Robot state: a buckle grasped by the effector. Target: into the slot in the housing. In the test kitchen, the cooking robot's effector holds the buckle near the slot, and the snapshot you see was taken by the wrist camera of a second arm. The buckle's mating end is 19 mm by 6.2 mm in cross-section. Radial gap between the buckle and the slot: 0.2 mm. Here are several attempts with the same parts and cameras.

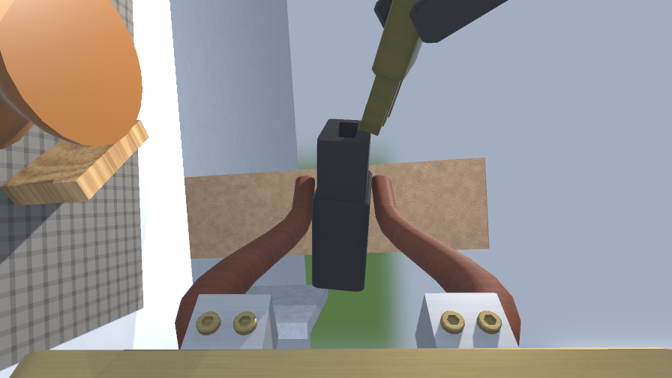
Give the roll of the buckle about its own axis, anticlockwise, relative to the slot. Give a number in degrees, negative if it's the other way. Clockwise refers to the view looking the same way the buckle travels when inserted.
-12

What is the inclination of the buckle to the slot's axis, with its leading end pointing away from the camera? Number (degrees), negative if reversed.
+14

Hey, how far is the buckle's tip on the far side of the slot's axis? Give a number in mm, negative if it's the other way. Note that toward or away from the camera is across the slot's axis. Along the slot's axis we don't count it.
-0.1

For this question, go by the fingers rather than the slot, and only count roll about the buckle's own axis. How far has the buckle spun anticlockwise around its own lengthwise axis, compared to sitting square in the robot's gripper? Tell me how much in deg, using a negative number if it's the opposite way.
-30

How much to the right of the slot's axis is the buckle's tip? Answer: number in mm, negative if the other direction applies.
+9.0
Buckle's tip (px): (375, 121)
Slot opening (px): (346, 129)
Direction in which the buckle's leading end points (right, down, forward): [-0.24, 0.76, 0.60]
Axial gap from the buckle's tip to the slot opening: 3.0 mm

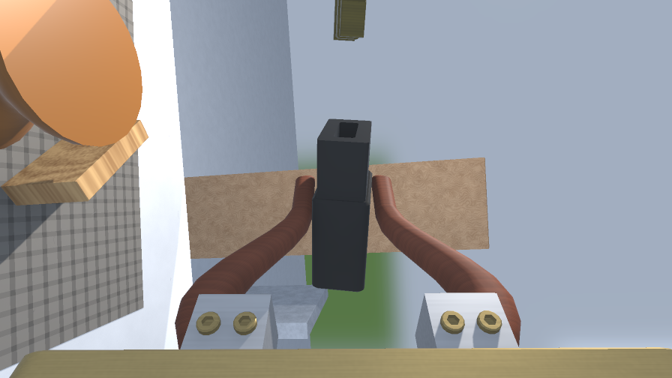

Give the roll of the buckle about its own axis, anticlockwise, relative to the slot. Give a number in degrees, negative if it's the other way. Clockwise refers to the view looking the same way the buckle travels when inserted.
+12

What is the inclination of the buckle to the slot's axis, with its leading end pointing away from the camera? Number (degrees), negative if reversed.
-5

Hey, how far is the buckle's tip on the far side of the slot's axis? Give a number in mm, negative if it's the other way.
-7.8

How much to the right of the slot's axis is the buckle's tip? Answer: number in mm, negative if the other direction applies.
-0.8
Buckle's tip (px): (347, 38)
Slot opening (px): (346, 129)
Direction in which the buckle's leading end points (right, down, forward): [-0.04, 0.95, 0.31]
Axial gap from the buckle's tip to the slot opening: 27.7 mm

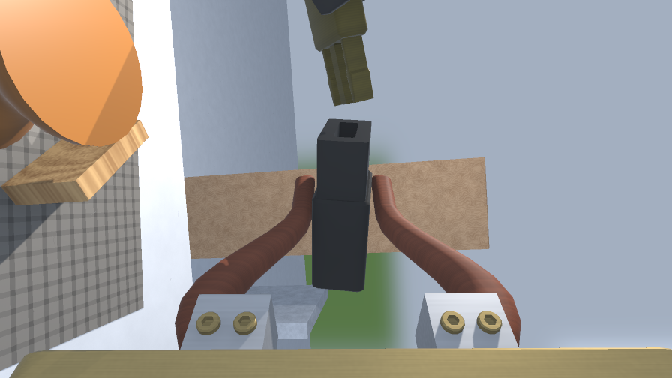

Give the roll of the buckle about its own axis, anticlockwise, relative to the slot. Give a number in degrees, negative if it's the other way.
+30

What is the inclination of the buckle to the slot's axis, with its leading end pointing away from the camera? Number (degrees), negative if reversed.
-9

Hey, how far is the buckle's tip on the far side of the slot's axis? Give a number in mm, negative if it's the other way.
-0.8

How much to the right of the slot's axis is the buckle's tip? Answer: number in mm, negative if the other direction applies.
+1.6
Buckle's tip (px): (352, 102)
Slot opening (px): (346, 129)
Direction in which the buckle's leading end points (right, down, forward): [0.22, 0.95, 0.23]
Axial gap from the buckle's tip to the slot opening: 8.9 mm

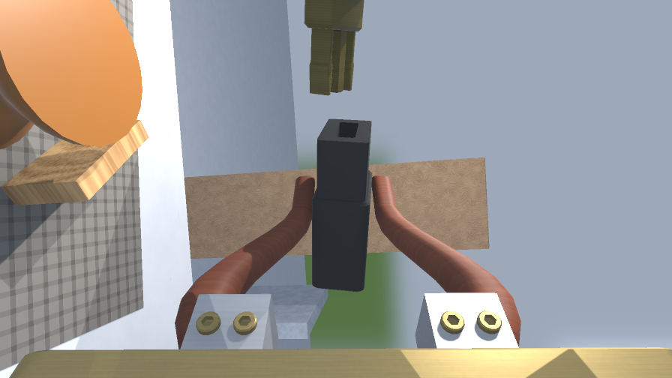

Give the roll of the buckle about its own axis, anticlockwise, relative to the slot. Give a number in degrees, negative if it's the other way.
-20

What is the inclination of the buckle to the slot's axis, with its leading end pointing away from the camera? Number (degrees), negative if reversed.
-1

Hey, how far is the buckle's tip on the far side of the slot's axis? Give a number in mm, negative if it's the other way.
+0.3

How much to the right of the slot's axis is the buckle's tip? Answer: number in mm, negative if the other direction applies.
-5.2
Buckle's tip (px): (331, 91)
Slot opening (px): (346, 129)
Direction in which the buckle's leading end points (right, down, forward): [-0.06, 0.93, 0.37]
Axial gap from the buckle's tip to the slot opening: 11.9 mm

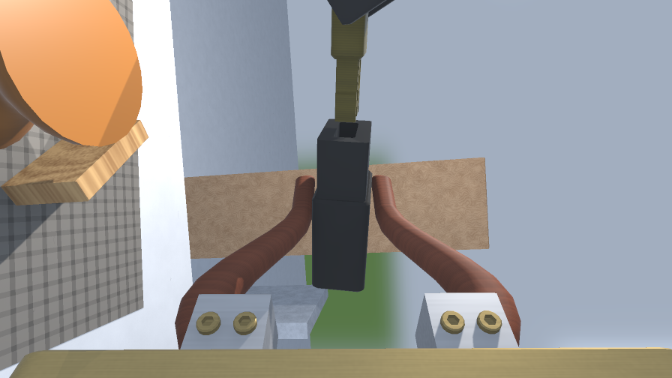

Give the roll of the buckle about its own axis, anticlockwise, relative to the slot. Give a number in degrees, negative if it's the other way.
0

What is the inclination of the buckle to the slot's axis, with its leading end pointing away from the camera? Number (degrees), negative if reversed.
0

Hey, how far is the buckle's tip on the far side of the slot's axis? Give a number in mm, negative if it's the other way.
0.0

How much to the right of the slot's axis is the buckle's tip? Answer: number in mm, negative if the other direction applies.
0.0
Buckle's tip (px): (347, 115)
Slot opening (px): (346, 129)
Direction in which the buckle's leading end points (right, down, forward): [-0.03, 0.92, 0.40]
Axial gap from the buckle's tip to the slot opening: 4.4 mm

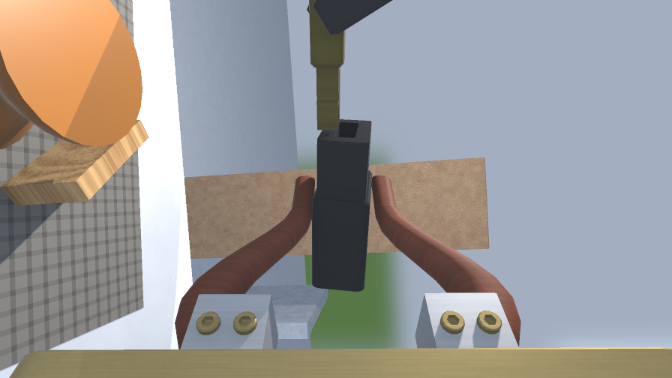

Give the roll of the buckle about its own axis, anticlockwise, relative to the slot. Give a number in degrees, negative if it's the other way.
+4

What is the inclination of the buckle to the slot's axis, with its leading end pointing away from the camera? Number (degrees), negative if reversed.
0

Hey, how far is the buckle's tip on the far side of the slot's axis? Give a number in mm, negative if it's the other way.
-1.9

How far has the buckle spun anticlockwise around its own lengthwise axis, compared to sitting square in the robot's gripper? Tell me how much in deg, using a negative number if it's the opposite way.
-9

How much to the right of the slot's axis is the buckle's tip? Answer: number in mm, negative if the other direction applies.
-5.7
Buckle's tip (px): (329, 123)
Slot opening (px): (346, 129)
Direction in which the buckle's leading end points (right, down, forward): [0.00, 0.92, 0.39]
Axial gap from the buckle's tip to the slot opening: 2.3 mm
